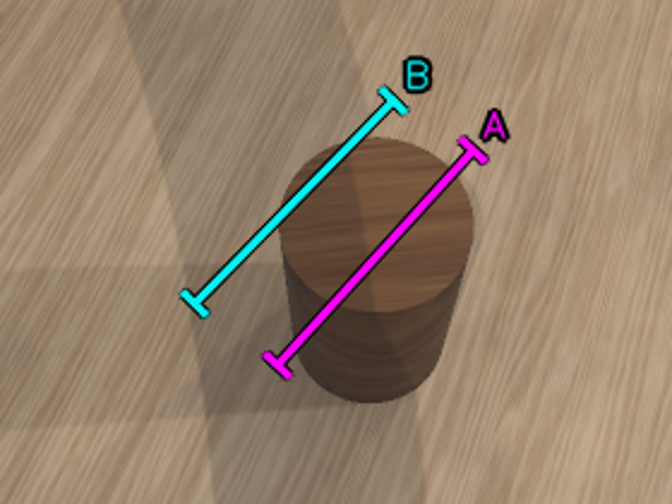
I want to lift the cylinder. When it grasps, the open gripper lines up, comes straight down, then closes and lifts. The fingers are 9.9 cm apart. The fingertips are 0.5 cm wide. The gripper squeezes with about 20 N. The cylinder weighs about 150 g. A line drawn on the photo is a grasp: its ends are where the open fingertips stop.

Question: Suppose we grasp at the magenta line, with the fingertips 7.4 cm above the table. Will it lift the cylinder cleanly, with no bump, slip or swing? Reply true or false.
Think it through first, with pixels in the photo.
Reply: Open fingertips: (277, 365) and (473, 150)
Way in: clear.
The fingers overlap it by 2.0 cm from their tips.
Width at the pads: 5.8 cm
Once gripped, the pads press on it head-on.
Weight: about 150 g
Center of mass: (371, 281), 0.2 cm horizontally from the middle of where it's gripped
The pads can hold that.
Answer: true
